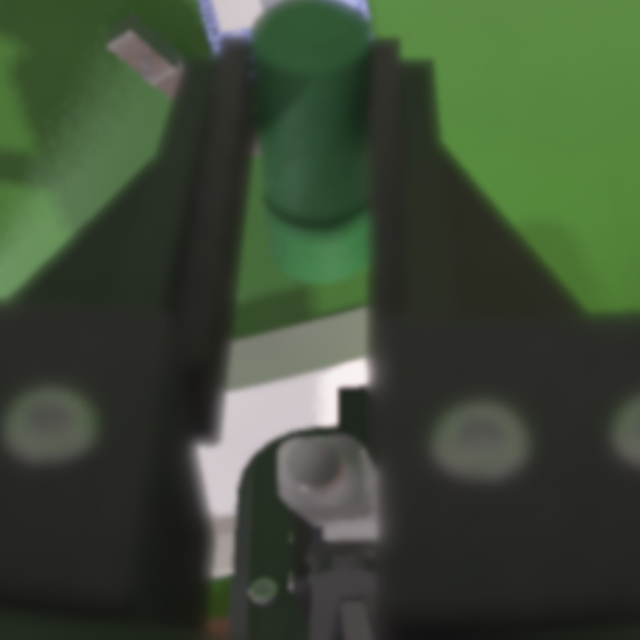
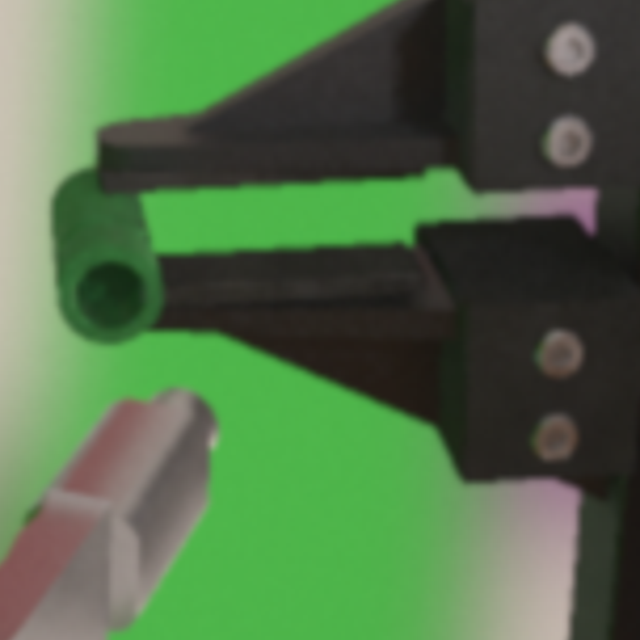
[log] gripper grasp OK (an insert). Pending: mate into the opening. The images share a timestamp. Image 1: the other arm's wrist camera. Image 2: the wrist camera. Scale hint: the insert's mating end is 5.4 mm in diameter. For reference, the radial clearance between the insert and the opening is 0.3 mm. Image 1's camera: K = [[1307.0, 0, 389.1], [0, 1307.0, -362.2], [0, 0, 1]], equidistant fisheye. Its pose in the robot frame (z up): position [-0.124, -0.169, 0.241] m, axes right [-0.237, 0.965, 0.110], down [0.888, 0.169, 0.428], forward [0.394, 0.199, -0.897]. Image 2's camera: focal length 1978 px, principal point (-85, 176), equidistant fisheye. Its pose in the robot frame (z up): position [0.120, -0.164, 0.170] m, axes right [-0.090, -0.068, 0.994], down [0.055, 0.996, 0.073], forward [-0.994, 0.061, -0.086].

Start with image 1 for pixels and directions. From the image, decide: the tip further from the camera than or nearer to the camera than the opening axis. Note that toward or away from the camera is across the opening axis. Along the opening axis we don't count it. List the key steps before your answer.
Image 1: tip at (314, 463), opening at (320, 243)
Image 2: tip at (182, 421), opening at (109, 295)
Let g be the gap along the axis, d the offset away from image 1's camera, and s the offset to the right in image 1
s ≈ -1.8 mm
In image 1 it looks 22.0 mm out along the axis: 0.67 g - 0.75 d - 0.01 s = 22.0
In image 2 it looks 3.5 mm across the axis (right is positive): -0.98 d - 0.2 s = 3.5
Solving: g = 29.2 mm, d = -3.2 mm
So: Nearer

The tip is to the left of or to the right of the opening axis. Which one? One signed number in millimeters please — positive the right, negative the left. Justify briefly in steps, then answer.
Tip at (314, 463), opening at (320, 243)
Gap along the axis ≈ 29.3 mm
Pushed straight in, it lands at (300, 274)
Its miss has a component of 22.4 px to the left
Scale that way ≈ 12.45 px/mm
Offset = 22.4 / 12.45 = 1.8 mm
So: -1.8

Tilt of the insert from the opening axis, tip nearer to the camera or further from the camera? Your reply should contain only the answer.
Nearer

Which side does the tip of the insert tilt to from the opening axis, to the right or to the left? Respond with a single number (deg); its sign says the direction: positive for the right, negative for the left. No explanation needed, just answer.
-6

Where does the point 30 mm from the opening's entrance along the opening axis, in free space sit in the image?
(331, 439)

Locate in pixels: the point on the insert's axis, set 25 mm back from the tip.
(342, 495)

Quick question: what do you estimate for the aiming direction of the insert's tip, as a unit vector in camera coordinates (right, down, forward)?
[-0.07, -0.70, -0.71]

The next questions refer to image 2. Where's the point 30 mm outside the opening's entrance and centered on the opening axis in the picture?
(133, 448)

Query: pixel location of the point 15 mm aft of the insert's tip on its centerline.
(105, 532)

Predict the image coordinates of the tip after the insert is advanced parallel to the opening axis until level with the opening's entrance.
(150, 276)

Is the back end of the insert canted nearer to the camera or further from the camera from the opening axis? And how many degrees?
1° further
